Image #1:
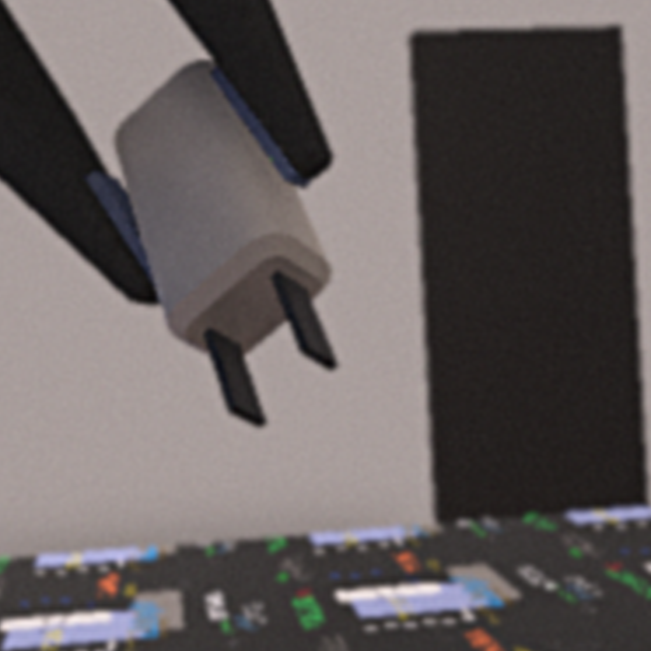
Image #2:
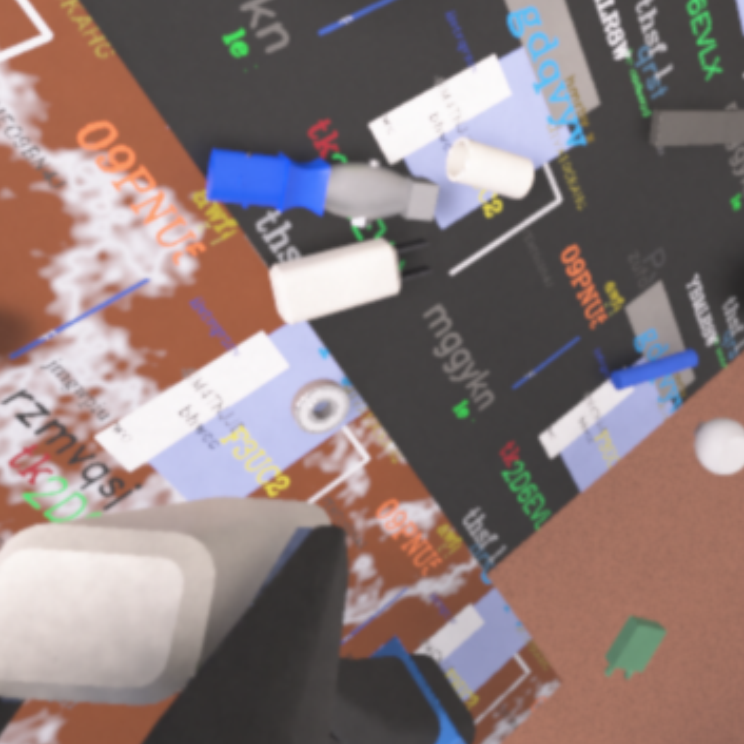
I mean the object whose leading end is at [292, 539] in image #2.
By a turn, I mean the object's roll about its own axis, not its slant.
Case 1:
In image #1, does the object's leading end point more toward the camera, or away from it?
toward
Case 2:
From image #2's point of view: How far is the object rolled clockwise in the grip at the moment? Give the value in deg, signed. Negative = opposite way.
4
